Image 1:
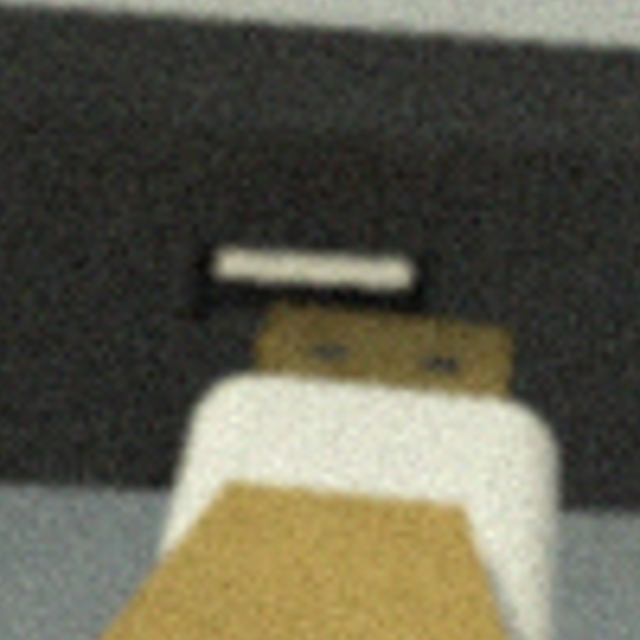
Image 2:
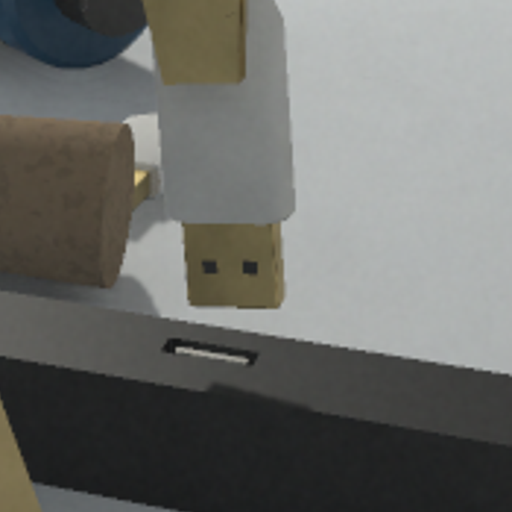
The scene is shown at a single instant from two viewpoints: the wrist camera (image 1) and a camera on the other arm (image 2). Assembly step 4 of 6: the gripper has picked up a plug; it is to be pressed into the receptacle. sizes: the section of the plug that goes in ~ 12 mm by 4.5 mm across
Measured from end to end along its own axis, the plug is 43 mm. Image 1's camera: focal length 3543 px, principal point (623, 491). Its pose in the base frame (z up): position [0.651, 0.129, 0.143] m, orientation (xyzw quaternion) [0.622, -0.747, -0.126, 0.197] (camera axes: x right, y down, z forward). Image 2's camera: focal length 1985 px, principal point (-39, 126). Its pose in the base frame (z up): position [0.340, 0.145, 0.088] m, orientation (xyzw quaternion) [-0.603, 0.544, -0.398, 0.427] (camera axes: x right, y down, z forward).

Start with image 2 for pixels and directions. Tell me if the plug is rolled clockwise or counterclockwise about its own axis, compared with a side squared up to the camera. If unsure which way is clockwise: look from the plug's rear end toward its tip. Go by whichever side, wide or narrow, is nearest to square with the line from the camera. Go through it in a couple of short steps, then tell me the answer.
Across its tip, its midline runs from (192, 300) to (282, 304)
Square to the camera, that would run from (190, 305) to (283, 299)
So it's rolled about 15° clockwise
Answer: clockwise
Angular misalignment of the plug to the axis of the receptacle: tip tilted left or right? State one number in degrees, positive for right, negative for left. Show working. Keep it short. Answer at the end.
Tip at (237, 302)
20 mm back along its center line: (226, 155)
If it were straight, that would be at (246, 156)
The difference has a component of 20.2 px left
At about 7.93 px/mm, that's 20.2 / 7.93 = 2.5 mm
Its rear end leans asin(2.5 / 20) = 7° that way, so its tip points right
Answer: 7
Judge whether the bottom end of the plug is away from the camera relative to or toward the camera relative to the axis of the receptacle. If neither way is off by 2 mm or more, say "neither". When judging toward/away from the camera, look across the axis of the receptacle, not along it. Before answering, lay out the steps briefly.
Image 2: tip at (237, 302), receptacle at (210, 352)
Image 1: tip at (388, 357), receptacle at (314, 290)
Let g be the gap along the axis, d the offset away from image 2's camera, and s the offset to the right in image 2
s ≈ 3.1 mm
In image 2 it looks 6.6 mm out along the axis: 0.91 g + 0.42 d = 6.6
In image 1 it looks 3.8 mm out along the axis: 0.39 g - 0.92 d + 0.01 s = 3.8
Solving: g = 7.6 mm, d = -0.9 mm
Answer: neither
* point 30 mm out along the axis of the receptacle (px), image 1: (355, 556)
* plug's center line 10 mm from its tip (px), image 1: (377, 439)
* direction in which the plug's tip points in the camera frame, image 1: [-0.01, -0.42, 0.91]
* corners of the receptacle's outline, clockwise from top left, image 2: (169, 337), (260, 352), (252, 367), (160, 351)
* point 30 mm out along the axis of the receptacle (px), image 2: (223, 136)
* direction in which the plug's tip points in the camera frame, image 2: [0.11, 0.96, 0.27]
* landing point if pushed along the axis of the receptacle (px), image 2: (233, 356)
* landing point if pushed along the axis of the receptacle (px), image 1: (376, 296)
